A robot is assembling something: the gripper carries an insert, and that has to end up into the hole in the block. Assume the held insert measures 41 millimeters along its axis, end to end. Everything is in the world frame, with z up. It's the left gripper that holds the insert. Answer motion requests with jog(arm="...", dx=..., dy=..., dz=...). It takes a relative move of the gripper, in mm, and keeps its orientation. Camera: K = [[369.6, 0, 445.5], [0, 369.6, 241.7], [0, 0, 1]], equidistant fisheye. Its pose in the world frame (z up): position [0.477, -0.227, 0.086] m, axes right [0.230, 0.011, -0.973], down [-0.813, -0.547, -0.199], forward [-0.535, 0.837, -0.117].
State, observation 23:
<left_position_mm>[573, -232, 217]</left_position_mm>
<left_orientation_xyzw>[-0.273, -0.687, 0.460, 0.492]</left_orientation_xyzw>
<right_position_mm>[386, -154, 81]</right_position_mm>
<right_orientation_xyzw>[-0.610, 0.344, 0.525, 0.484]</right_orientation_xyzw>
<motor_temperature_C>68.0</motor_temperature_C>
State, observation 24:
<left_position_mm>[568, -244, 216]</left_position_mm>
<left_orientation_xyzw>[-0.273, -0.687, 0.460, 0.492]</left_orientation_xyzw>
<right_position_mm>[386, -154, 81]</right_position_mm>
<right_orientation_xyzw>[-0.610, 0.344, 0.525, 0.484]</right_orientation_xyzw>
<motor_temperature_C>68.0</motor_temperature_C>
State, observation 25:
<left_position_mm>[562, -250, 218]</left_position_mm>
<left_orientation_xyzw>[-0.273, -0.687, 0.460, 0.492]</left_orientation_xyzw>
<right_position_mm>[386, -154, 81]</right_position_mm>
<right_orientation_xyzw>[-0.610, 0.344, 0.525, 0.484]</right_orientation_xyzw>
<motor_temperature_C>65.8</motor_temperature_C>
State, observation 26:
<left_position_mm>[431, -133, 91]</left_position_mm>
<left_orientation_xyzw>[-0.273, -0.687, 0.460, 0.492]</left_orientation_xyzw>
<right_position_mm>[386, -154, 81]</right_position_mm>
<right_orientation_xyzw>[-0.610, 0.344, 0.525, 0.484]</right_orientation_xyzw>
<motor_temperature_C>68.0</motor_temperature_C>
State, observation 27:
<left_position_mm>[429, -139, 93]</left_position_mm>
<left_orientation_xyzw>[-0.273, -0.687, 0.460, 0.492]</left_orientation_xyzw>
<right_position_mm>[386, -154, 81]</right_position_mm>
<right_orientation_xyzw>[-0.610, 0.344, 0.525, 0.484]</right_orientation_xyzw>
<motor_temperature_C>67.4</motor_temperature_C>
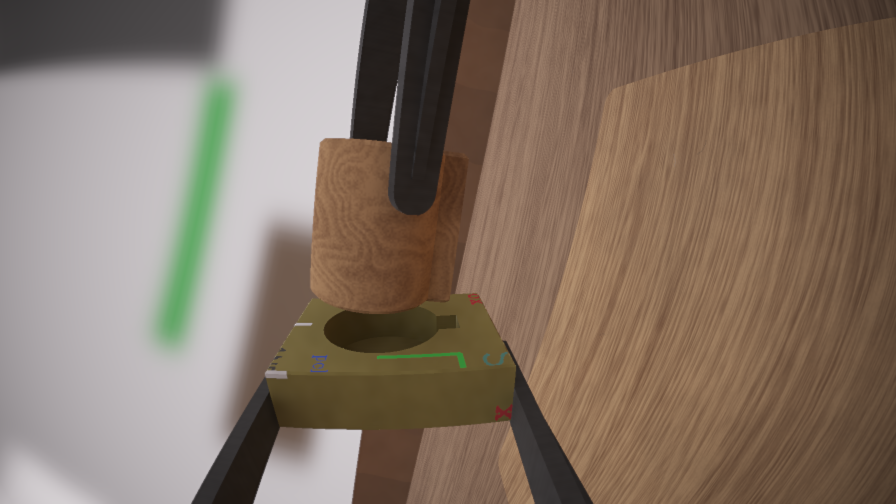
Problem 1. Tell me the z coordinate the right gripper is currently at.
81 mm

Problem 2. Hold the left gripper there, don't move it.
jog(arm="left", dx=0, dy=0, dz=0)

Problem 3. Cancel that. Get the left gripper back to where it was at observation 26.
jog(arm="left", dx=2, dy=6, dz=-2)
